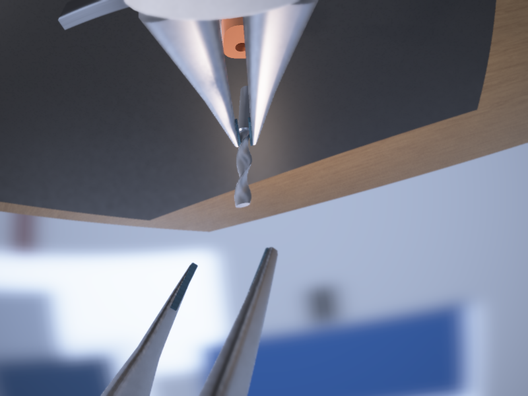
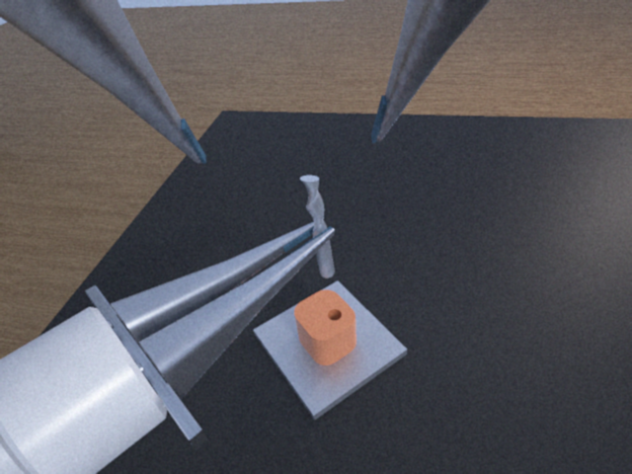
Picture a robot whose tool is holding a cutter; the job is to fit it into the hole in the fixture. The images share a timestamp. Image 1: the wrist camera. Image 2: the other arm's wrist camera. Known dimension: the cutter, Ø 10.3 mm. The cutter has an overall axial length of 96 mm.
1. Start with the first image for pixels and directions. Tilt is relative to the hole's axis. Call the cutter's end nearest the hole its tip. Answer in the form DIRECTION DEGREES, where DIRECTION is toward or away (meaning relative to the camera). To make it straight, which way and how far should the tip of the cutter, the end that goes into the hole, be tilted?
toward 10
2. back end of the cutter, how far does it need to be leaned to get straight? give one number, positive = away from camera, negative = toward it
+10°
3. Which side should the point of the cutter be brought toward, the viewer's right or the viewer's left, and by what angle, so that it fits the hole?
The viewer's left, 7°
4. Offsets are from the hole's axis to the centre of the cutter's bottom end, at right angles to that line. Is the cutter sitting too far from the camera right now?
No
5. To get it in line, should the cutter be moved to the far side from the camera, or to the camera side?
To the far side from the camera, 3.5 mm.
